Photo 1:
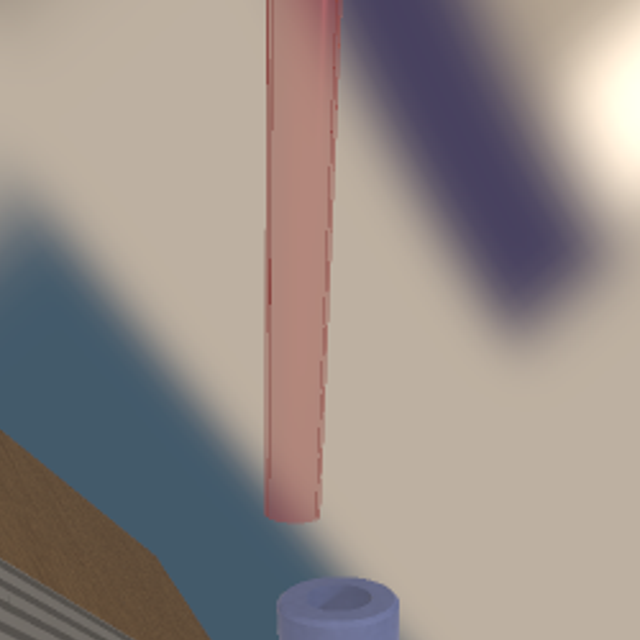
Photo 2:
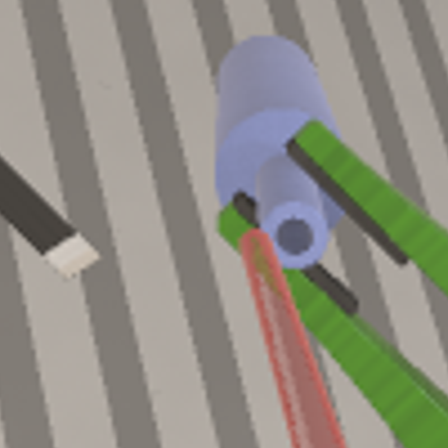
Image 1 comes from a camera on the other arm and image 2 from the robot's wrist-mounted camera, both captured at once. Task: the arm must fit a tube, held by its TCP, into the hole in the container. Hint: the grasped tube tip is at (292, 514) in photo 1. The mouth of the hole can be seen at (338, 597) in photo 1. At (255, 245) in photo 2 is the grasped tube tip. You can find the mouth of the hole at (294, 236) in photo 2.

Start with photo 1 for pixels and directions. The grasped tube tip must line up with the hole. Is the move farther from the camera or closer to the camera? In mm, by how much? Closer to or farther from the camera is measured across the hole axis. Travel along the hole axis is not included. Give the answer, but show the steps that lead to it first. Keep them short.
Photo 1: tip at (292, 514), hole at (338, 597)
Photo 2: tip at (255, 245), hole at (294, 236)
Let g be the gap along the axis, d the offset away from photo 1's camera, and s the offset to the right in photo 1
s ≈ -3.5 mm
In photo 1 it looks 6.9 mm out along the axis: 0.92 g + 0.39 d + 0.01 s = 6.9
In photo 2 it looks 0.3 mm out along the axis: 0.28 g - 0.75 d - 0.6 s = 0.3
Solving: g = 5.6 mm, d = 4.5 mm
So: Closer, 4.5 mm
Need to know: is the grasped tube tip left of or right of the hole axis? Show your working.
Tip at (292, 514), hole at (338, 597)
Gap along the axis ≈ 5.7 mm
Pushed straight in, it lands at (295, 578)
Its miss has a component of 42.2 px left
Scale that way ≈ 11.9 px/mm
Offset = 42.2 / 11.9 = 3.5 mm
So: Left
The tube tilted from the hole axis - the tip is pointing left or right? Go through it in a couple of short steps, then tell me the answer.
Tip at (292, 514)
20 mm back along its center line: (298, 237)
If it were straight, that would be at (279, 237)
The difference has a component of 19.0 px right
At about 14.26 px/mm, that's 19.0 / 14.26 = 1.3 mm
Its rear end leans asin(1.3 / 20) = 4° that way, so its tip points left
So: Left
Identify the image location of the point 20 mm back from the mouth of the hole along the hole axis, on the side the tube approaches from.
(333, 327)
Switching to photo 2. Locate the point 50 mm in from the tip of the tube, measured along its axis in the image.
(293, 365)
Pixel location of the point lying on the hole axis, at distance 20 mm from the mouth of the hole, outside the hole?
(302, 279)
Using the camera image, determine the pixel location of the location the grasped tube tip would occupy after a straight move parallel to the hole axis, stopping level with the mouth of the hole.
(254, 233)
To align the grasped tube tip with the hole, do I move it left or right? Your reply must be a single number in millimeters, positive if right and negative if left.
+5.7
